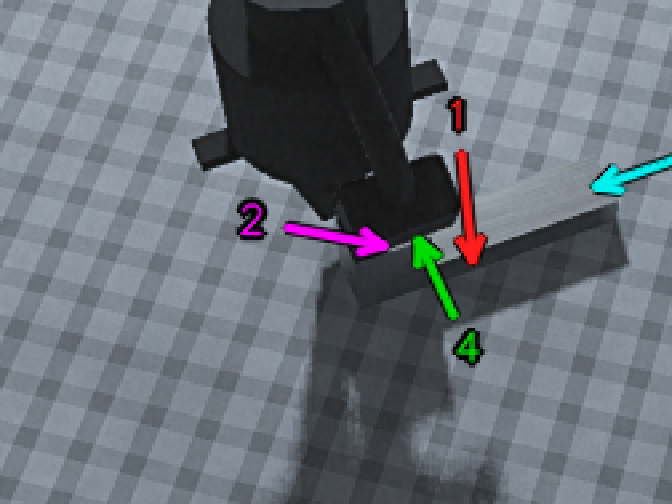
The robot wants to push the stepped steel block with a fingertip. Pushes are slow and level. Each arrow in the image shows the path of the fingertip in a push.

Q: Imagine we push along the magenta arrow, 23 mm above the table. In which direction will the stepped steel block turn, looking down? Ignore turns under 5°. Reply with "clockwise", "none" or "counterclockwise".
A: counterclockwise
